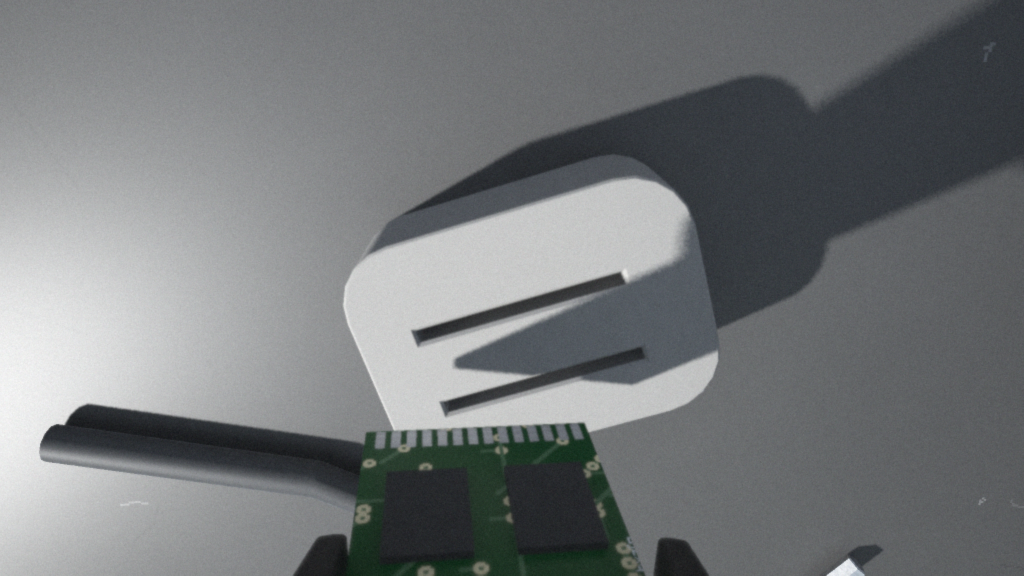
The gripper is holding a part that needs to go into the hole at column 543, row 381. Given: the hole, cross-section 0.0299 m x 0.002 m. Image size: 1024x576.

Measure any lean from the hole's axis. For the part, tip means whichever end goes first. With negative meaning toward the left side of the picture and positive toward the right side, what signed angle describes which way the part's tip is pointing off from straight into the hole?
-6°

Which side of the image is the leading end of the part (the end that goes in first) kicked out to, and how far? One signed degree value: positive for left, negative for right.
6°

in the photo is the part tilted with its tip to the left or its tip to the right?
left

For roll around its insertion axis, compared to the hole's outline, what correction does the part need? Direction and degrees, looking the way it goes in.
Counterclockwise 19°

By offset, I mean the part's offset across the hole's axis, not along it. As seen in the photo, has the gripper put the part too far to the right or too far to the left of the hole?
It has put it too far to the left.

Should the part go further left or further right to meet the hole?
right

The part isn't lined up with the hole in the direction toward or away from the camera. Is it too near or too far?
Too far

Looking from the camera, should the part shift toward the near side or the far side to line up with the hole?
Near side
